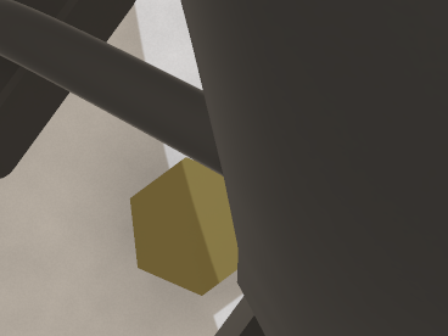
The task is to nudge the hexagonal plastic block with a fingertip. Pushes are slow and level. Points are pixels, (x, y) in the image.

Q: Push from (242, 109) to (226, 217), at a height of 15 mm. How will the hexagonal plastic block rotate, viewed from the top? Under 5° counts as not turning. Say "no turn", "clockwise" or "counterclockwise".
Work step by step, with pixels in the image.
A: In the image, it goes mostly down.
The center of mass is at (193, 227).
The push's line passes right of the center of mass.
Pushing down, right of the center of mass, turns it clockwise.
Answer: clockwise
